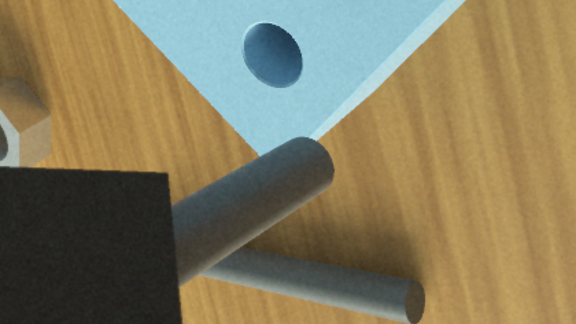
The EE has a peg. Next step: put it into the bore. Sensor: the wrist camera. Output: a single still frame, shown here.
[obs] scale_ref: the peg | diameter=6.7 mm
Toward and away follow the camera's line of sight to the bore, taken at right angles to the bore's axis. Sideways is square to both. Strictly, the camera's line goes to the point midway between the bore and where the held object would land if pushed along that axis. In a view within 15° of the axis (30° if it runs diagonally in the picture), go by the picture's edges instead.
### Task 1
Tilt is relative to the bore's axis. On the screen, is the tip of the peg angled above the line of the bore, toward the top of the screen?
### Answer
No
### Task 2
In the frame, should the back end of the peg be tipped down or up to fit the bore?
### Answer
down
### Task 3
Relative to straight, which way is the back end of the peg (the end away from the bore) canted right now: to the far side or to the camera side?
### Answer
Camera side
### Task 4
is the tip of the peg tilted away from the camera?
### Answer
yes
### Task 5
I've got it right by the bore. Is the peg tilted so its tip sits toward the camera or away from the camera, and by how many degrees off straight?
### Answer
Tip away from the camera, 9°
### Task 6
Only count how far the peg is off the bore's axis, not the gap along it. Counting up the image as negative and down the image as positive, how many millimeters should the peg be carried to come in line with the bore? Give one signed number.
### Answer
-12.8 mm
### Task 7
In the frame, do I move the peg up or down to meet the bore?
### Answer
up
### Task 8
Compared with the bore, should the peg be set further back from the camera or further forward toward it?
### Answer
Further back
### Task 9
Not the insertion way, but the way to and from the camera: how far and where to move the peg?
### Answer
3.8 mm farther from the camera
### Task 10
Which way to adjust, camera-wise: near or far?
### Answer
Far.
